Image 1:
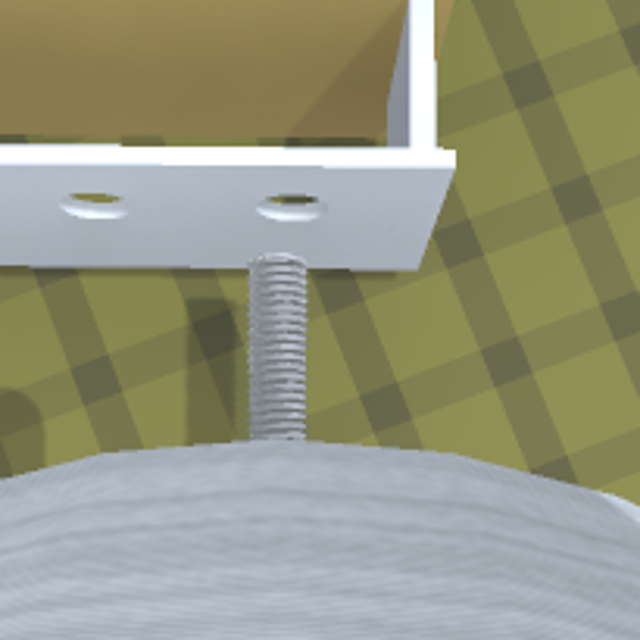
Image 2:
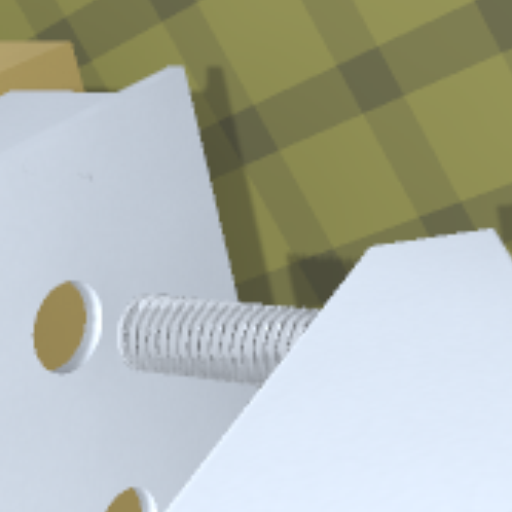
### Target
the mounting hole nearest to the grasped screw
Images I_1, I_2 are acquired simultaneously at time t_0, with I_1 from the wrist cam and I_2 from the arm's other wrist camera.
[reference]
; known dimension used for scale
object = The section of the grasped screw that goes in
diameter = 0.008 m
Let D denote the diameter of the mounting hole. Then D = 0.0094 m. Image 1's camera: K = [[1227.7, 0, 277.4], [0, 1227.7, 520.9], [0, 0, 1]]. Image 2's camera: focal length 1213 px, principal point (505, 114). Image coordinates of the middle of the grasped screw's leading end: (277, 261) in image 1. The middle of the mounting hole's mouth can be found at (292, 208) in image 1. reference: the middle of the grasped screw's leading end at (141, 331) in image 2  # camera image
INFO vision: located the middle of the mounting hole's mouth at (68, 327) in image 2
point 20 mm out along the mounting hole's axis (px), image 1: (291, 359)
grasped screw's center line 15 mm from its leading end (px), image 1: (277, 373)
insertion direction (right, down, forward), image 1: [0.01, -0.99, 0.10]
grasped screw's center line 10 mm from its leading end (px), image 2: (220, 340)
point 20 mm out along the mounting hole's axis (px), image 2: (228, 347)
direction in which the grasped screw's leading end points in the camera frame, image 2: [-0.91, -0.01, 0.42]
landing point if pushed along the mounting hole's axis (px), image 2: (96, 325)
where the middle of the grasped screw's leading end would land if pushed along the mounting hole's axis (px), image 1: (278, 217)

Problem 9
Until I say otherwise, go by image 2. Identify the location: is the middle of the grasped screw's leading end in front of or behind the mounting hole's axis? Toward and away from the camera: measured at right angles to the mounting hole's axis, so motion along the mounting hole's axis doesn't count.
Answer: behind

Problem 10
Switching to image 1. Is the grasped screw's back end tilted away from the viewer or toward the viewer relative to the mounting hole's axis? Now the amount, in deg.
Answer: 0.0°
